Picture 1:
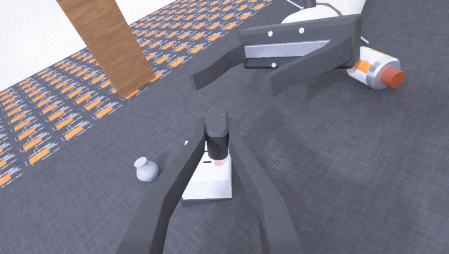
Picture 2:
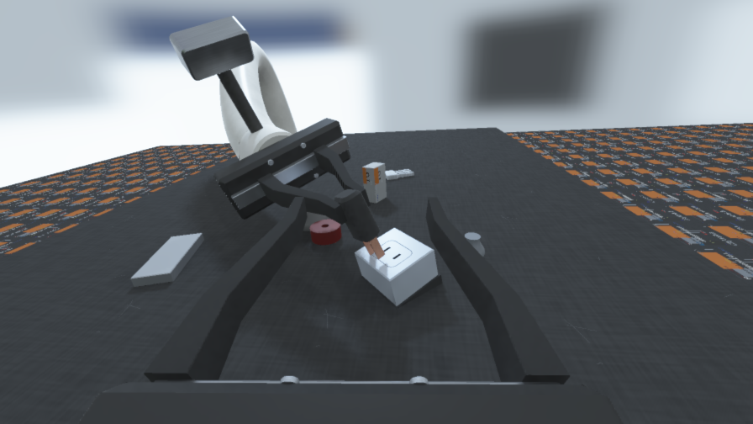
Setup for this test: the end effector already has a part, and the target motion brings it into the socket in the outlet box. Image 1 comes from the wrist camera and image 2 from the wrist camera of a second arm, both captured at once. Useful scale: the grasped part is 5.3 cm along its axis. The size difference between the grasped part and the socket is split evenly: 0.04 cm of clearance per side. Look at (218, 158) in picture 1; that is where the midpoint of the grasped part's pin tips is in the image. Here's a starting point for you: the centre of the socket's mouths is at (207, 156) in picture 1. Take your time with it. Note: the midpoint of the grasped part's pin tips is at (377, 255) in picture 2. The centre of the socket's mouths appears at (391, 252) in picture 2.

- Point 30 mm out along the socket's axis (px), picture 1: (203, 130)
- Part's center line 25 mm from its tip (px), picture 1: (217, 142)
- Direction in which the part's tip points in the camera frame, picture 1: [0.00, 0.58, 0.81]
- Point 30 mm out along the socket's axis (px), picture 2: (383, 220)
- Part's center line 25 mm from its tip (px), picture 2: (362, 227)
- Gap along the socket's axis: 2.0 mm
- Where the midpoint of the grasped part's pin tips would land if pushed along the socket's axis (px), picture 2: (378, 257)
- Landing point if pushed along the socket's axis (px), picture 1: (218, 159)
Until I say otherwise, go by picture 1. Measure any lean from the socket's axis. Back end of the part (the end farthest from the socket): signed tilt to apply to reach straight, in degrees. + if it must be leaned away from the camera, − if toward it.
15°
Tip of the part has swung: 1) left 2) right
1
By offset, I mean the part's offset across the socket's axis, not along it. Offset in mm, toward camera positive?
6.0 mm
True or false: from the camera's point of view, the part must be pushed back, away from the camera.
True
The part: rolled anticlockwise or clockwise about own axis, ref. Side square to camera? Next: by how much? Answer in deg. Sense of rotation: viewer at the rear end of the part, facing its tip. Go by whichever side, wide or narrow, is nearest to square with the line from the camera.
3° clockwise
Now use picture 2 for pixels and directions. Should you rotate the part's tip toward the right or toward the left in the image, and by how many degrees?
Toward the left, 11°
